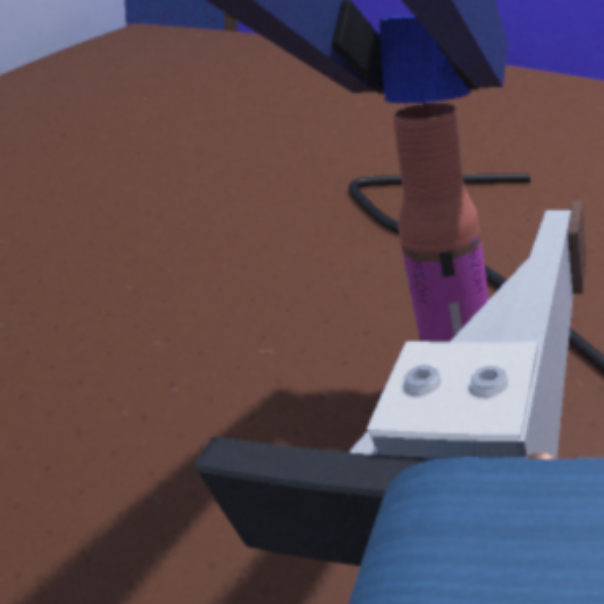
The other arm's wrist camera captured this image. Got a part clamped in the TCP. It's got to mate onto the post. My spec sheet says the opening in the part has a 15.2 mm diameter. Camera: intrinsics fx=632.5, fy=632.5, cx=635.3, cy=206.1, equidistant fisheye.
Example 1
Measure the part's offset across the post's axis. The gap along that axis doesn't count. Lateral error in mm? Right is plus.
1 mm
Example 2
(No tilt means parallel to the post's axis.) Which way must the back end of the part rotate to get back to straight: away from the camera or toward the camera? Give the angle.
Toward the camera, 4°
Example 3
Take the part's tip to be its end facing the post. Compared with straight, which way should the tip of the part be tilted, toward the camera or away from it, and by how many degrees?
Away from the camera, 4°
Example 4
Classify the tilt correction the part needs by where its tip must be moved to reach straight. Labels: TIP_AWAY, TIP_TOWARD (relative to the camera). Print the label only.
TIP_AWAY
